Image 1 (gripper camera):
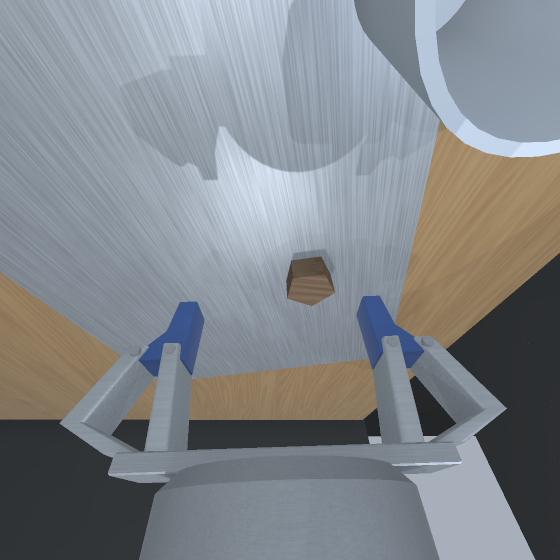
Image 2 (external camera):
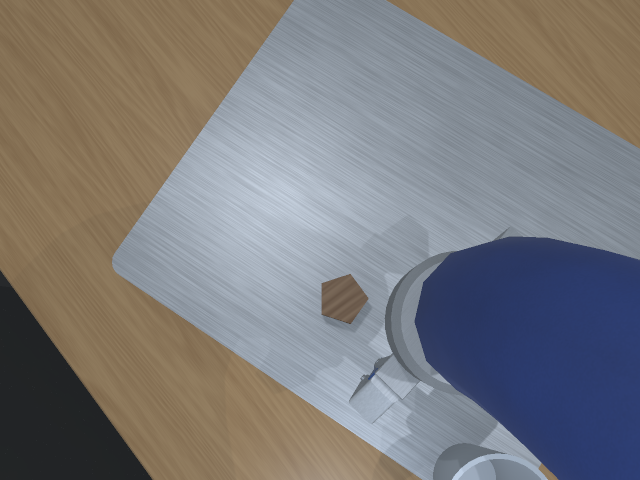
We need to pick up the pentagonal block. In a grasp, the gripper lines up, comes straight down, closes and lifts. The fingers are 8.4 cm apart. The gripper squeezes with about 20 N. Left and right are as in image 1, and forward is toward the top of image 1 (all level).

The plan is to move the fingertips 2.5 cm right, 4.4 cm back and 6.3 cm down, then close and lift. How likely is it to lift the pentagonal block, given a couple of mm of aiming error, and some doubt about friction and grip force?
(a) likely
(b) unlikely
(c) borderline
c

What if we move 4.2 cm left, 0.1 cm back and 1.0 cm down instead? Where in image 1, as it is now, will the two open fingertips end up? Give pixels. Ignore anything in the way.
(129, 300) and (280, 295)
